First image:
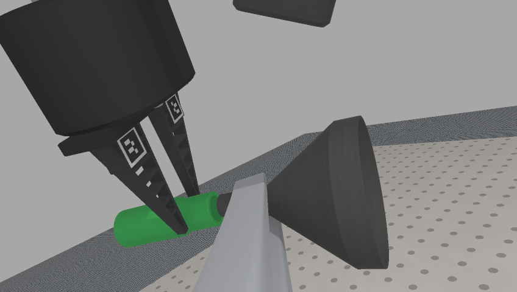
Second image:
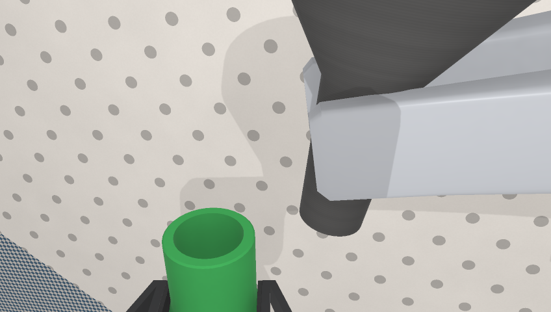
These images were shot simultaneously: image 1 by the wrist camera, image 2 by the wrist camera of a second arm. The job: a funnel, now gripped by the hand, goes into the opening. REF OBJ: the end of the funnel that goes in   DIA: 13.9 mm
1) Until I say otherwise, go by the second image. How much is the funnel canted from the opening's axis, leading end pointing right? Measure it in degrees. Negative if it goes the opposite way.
-9.2
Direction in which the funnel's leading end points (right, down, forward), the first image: [-0.89, 0.17, 0.42]
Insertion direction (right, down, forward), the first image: [-0.92, 0.26, 0.28]
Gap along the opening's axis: 18.6 mm
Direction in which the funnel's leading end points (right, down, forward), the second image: [-0.16, 0.85, 0.50]
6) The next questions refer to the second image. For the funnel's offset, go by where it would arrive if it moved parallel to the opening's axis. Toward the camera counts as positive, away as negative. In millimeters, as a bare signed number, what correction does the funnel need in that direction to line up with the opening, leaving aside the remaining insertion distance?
-17.8
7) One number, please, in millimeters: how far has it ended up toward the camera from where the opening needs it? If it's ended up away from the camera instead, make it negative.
+17.8 mm
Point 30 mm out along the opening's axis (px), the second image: (197, 114)
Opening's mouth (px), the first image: (216, 208)
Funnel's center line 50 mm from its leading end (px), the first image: (322, 194)
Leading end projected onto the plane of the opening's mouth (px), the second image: (324, 291)
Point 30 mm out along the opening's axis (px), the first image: (263, 197)
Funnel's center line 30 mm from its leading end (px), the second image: (375, 52)
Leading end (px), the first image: (222, 205)
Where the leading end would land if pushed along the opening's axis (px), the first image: (190, 212)
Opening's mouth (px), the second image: (208, 234)
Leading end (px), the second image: (330, 215)
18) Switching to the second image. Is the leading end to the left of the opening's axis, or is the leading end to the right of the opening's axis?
Right
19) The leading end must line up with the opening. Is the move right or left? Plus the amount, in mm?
Left, 24.0 mm
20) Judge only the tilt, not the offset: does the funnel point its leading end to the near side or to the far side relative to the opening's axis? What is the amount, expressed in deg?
Near side, 0.2°
